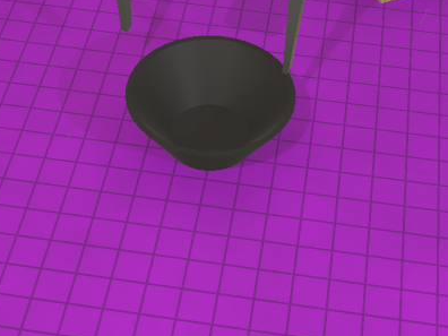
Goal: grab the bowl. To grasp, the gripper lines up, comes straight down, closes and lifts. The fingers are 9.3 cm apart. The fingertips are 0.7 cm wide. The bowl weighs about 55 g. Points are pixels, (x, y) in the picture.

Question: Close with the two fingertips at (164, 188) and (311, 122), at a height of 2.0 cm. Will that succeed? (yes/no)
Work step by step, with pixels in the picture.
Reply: Way in: clear.
The fingers overlap it by 1.6 cm from their tips.
They meet a corner or a slope.
That's too steep for friction to hold.
Answer: no
